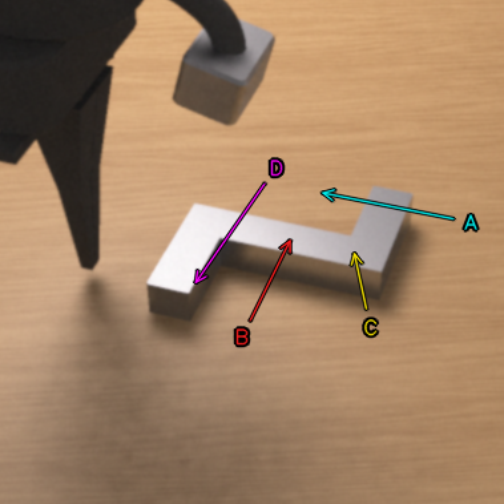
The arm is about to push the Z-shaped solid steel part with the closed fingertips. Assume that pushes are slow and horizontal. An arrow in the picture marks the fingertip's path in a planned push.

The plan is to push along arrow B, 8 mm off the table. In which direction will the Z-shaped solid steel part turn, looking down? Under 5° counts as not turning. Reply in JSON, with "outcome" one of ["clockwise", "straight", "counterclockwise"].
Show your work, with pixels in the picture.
The push goes from [250, 320] to [290, 240].
In the picture, it goes mostly up.
The center of mass is at [285, 251].
The push's line passes through the center of mass.
Pushing up, through the center of mass, slides it with almost no turn.
Answer: {"outcome": "straight"}
